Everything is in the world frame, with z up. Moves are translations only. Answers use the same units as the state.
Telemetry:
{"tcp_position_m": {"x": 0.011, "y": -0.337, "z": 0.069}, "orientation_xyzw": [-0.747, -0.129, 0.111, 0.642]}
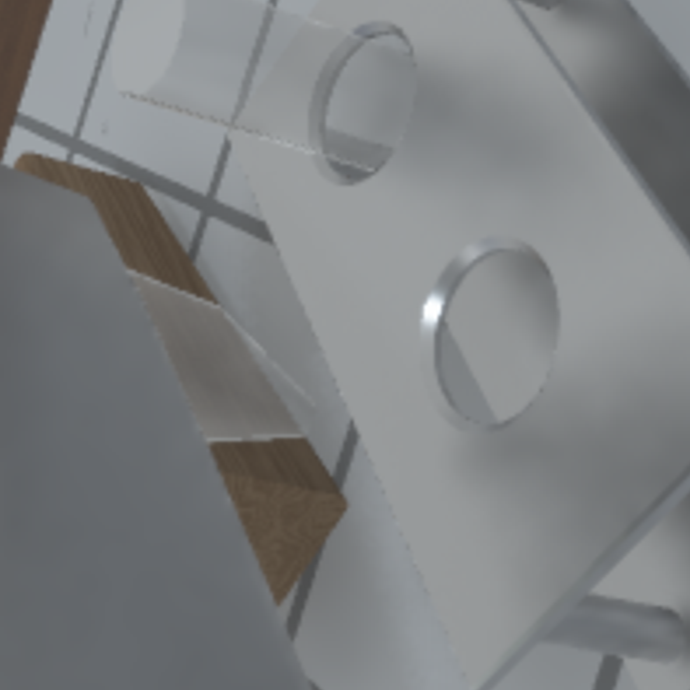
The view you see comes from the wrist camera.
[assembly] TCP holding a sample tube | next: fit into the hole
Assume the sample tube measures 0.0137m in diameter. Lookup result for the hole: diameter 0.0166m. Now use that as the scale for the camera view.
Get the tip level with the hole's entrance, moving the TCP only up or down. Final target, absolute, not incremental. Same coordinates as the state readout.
{"x": 0.011, "y": -0.337, "z": 0.058}
